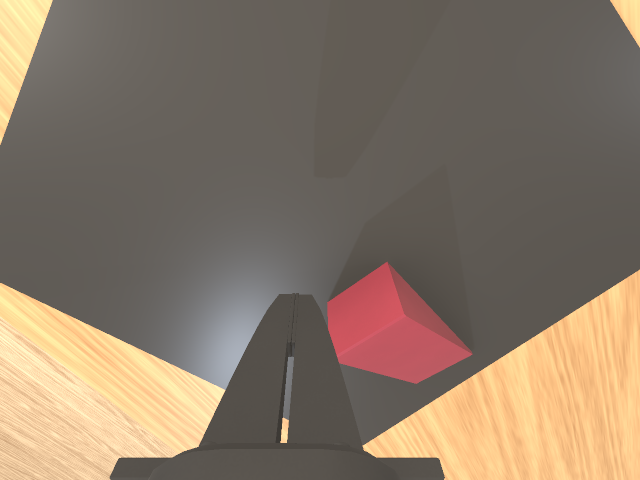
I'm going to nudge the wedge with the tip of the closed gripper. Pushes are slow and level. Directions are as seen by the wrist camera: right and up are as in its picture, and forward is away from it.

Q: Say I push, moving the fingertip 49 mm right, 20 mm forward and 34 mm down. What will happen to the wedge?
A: It slides along with almost no turn.

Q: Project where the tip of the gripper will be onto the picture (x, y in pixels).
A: (383, 353)

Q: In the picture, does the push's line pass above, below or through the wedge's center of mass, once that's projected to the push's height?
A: Through it

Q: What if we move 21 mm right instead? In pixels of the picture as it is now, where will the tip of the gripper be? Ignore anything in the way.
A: (336, 300)

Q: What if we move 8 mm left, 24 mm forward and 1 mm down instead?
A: (285, 294)

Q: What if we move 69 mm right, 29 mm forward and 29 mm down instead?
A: (415, 340)

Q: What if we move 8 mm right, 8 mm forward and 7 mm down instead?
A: (312, 310)
